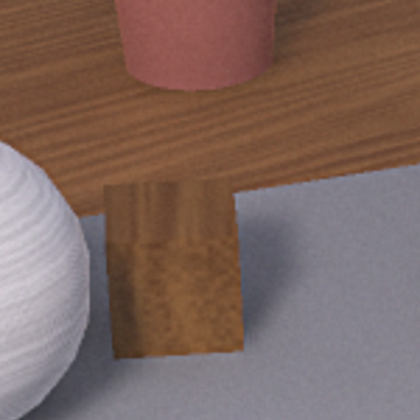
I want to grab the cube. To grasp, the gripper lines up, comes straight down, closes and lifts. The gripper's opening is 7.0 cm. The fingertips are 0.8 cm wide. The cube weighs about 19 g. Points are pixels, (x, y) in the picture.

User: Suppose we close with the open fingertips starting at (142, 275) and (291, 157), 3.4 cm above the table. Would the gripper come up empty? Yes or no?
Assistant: Yes
